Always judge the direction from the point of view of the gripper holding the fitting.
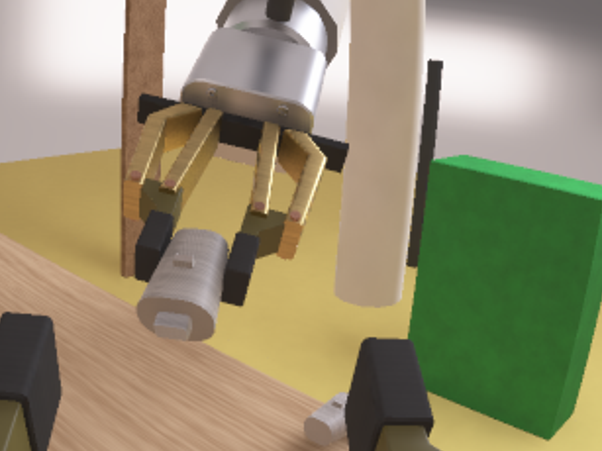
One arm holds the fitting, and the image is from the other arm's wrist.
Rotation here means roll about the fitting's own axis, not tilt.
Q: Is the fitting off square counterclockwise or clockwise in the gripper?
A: Clockwise

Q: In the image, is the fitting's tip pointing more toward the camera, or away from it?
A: Toward
